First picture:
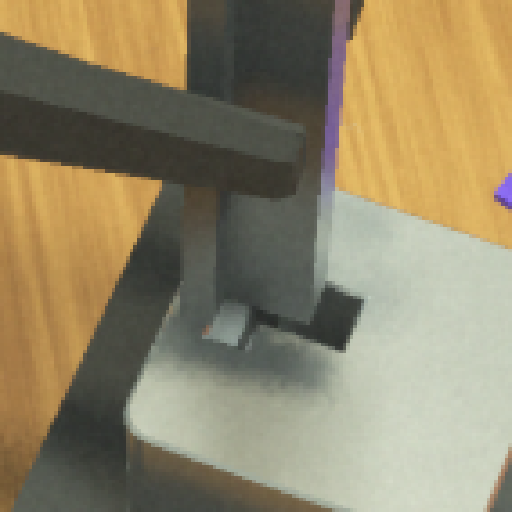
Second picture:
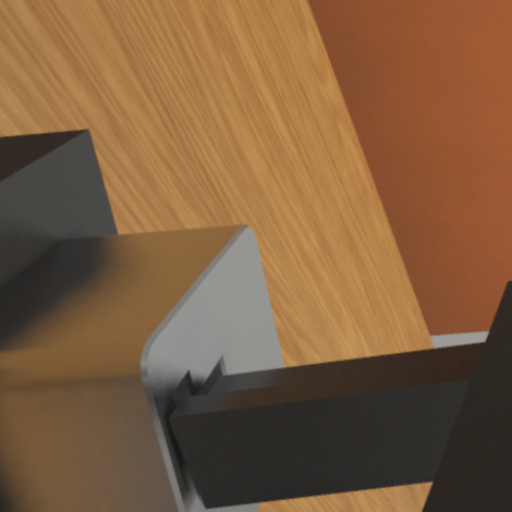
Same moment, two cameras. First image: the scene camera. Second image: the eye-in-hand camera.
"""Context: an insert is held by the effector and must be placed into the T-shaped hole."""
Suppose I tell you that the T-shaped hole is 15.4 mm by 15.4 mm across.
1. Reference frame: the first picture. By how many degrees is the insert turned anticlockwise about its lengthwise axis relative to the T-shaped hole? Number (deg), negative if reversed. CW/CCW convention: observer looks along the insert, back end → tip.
2.9
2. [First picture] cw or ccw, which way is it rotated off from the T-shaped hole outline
ccw
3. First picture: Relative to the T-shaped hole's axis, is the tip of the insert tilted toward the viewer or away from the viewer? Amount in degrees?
3.3° toward
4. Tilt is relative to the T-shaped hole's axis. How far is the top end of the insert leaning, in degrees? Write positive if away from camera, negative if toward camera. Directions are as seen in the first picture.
+3.3°
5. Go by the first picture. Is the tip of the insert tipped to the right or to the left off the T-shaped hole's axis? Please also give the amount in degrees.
0.8° left
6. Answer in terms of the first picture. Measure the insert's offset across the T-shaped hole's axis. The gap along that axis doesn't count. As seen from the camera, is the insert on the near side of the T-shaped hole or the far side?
far
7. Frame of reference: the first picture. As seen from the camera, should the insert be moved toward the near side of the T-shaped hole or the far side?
near
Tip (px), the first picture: (259, 287)
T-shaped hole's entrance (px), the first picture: (291, 301)
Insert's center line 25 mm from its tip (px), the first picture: (265, 172)
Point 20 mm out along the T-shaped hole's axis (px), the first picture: (295, 219)
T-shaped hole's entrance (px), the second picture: (209, 411)
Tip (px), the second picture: (202, 428)
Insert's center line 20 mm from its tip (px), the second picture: (349, 410)
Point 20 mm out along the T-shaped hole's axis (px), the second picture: (353, 400)
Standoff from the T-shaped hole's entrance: 0.5 mm
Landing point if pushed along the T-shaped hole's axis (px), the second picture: (198, 428)
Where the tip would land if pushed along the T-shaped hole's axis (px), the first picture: (259, 290)
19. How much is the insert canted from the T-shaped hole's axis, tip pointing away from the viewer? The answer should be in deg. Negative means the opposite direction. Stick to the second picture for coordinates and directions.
2.1
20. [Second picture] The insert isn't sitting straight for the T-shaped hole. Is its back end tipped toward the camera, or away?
Toward
